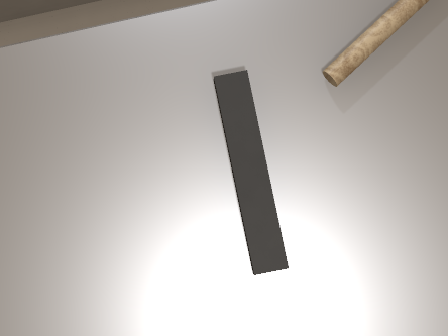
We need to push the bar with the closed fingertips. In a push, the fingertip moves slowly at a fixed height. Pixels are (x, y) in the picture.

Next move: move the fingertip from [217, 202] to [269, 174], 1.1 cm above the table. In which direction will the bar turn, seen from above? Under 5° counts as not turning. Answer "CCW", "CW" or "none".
CCW
